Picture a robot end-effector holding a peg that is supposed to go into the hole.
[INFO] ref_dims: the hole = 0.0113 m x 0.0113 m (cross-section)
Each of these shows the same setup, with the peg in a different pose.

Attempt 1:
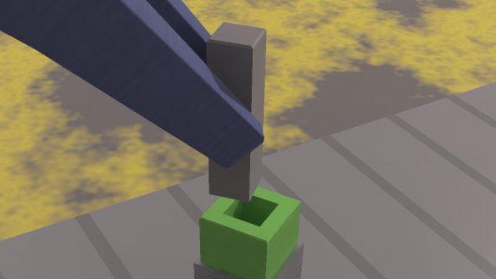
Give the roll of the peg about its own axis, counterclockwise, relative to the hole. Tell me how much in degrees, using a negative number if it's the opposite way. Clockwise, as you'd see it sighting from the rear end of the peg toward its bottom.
10.9
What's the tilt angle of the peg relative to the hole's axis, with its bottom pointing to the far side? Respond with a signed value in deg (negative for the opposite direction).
0.0
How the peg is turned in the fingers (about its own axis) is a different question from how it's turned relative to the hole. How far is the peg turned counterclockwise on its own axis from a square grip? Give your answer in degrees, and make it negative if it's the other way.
-24.0
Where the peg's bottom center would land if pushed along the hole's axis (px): [235, 221]
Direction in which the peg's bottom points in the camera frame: [-0.03, 0.79, 0.61]

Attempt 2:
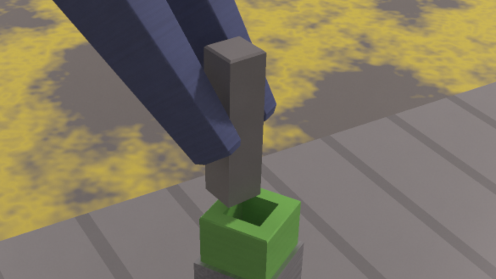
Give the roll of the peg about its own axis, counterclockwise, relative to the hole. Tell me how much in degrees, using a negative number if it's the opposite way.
-24.4
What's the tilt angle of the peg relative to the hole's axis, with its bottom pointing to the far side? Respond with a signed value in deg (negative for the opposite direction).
-0.7
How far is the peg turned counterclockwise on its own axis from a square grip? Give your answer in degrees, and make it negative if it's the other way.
-24.4
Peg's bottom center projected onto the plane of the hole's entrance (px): [232, 204]
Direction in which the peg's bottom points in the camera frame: [-0.04, 0.80, 0.60]

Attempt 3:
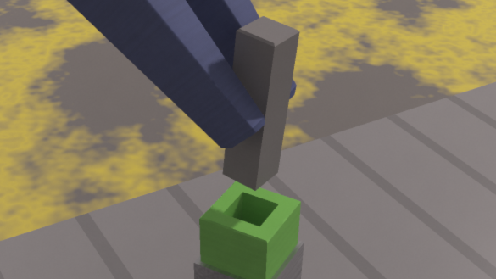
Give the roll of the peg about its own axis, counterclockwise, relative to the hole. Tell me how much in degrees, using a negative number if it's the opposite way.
-6.8
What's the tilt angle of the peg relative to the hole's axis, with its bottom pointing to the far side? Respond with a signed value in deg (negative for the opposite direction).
2.0
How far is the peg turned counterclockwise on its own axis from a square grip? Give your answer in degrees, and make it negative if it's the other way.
-6.8
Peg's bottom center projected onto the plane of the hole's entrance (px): [249, 203]
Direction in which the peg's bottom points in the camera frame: [-0.11, 0.77, 0.63]

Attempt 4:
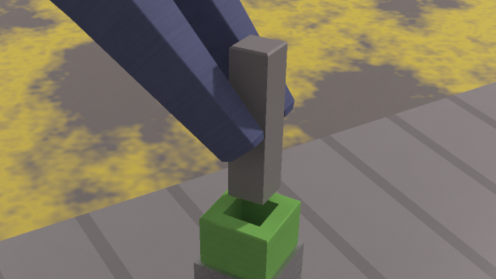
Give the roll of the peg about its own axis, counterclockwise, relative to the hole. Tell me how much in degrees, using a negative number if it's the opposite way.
0.0
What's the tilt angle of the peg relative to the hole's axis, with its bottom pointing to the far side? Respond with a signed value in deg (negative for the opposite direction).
-5.6
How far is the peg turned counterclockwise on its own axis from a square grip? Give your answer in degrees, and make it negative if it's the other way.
0.1
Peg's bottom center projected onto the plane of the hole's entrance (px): [254, 199]
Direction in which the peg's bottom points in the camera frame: [-0.03, 0.85, 0.53]

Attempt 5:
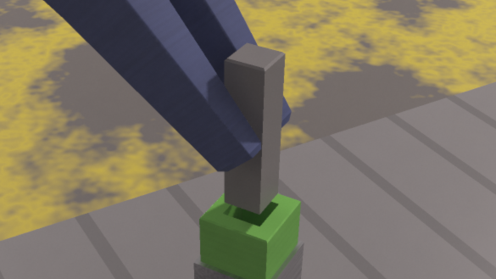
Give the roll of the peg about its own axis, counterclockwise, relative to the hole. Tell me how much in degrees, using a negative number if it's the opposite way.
0.0
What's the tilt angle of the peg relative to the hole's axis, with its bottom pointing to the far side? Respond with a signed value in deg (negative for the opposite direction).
0.0
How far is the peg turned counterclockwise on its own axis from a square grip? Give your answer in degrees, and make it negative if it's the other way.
0.0
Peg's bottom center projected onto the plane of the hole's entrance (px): [251, 208]
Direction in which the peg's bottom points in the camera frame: [-0.03, 0.79, 0.61]

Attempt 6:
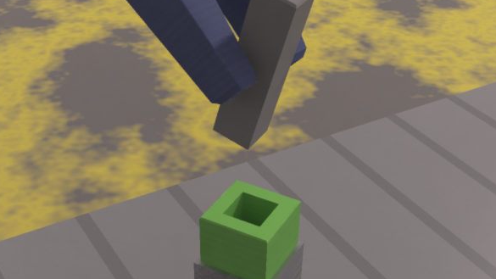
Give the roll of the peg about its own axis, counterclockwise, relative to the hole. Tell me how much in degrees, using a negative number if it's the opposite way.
0.1
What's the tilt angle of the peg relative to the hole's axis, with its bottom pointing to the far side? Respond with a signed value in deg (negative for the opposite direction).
8.0
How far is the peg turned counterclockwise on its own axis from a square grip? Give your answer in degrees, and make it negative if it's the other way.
13.3
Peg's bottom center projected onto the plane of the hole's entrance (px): [238, 199]
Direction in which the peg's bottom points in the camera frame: [-0.26, 0.68, 0.69]

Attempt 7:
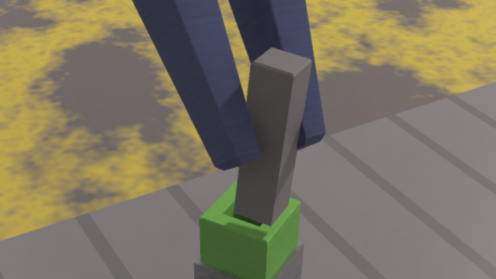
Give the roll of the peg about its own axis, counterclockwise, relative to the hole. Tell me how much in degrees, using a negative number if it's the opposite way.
1.7
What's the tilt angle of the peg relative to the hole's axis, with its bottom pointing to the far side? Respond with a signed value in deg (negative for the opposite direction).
-1.8
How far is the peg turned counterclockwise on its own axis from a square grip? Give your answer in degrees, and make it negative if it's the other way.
29.7
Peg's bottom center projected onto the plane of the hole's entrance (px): [260, 226]
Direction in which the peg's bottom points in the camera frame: [-0.11, 0.81, 0.58]

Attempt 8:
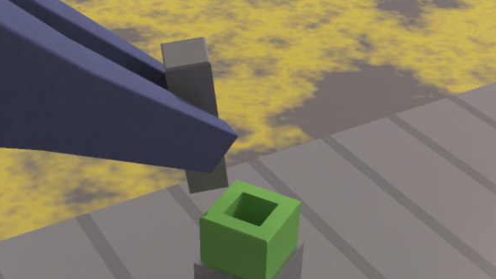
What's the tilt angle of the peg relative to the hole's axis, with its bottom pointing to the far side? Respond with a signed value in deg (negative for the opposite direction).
11.1
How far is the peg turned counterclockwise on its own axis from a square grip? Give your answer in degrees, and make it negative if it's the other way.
-20.4
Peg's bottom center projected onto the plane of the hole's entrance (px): [207, 193]
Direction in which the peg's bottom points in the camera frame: [0.06, 0.66, 0.75]
